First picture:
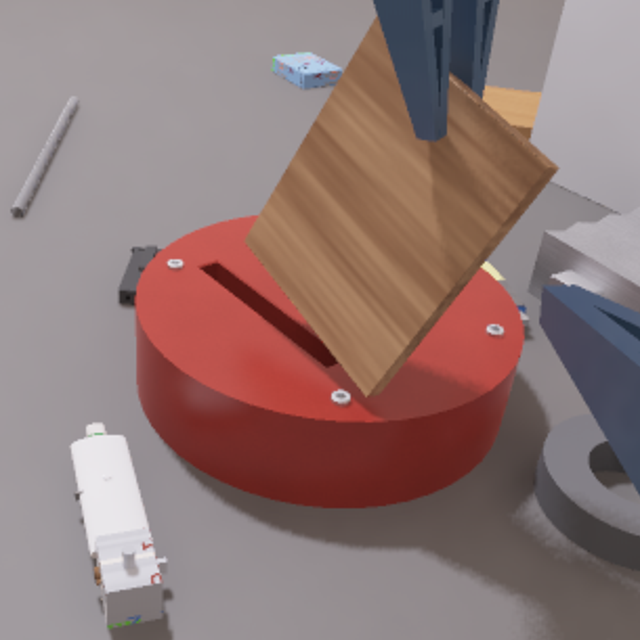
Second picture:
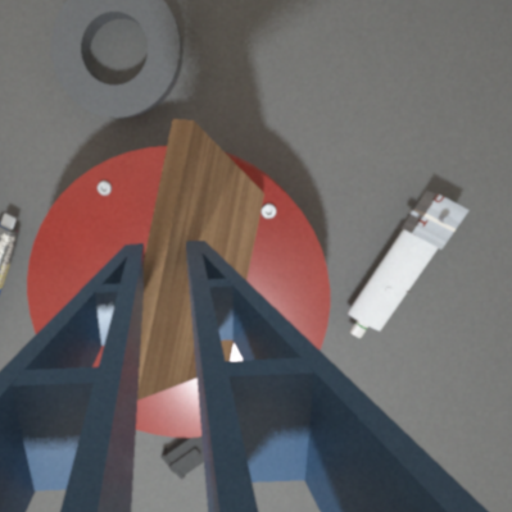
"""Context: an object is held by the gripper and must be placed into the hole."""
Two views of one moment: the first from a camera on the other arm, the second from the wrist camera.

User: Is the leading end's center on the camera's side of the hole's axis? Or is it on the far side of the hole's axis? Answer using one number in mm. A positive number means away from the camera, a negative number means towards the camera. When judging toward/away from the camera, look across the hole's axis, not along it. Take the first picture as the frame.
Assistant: -17
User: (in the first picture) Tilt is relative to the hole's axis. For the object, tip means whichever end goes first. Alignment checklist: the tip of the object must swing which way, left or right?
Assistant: right
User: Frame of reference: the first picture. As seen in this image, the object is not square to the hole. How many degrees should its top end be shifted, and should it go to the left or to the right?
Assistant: 24 degrees, to the left
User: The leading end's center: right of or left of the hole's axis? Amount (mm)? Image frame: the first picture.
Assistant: 10 mm right
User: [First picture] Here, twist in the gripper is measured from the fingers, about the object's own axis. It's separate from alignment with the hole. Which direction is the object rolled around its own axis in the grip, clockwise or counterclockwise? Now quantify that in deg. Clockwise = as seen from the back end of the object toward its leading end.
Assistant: 16° clockwise
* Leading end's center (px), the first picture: (307, 314)
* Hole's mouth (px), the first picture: (267, 309)
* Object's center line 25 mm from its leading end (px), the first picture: (360, 236)
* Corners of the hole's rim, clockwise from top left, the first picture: (199, 266), (217, 260), (346, 358), (327, 366)
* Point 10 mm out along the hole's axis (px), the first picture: (270, 277)
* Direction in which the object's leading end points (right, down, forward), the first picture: [-0.45, 0.71, 0.54]
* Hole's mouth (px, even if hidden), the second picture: (221, 322)
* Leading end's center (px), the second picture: (240, 278)
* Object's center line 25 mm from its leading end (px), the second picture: (216, 272)
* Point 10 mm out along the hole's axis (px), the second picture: (219, 333)
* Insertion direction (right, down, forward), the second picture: [0.15, -0.24, 0.96]
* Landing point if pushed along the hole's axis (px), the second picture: (240, 270)
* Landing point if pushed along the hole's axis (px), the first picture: (303, 348)
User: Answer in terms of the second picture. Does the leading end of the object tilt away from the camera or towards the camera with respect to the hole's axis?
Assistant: Away
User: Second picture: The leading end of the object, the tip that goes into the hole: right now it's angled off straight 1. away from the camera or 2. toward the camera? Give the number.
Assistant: 1
